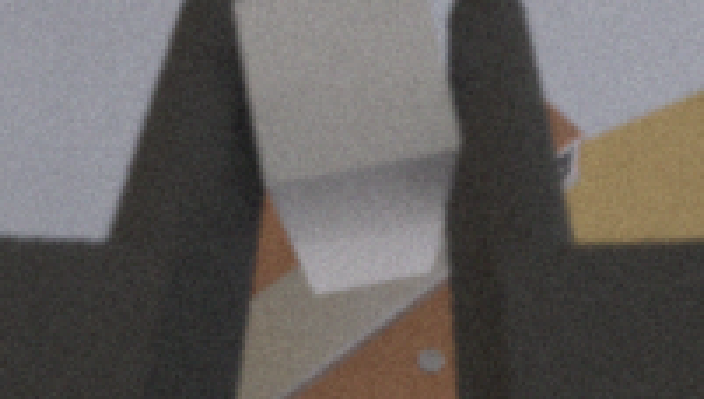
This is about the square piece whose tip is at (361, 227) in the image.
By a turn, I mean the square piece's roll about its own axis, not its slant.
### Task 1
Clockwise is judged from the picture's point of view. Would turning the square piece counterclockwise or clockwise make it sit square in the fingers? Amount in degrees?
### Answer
clockwise, 12°
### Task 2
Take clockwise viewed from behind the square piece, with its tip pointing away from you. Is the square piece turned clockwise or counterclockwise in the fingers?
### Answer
counterclockwise
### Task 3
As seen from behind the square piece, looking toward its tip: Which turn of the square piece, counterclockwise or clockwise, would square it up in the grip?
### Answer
clockwise
